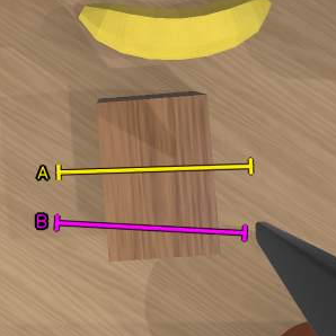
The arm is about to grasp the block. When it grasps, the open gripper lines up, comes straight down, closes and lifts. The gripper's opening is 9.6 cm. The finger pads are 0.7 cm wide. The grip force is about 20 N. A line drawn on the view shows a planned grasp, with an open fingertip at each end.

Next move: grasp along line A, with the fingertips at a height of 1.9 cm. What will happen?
It's held firmly, and lifts cleanly.
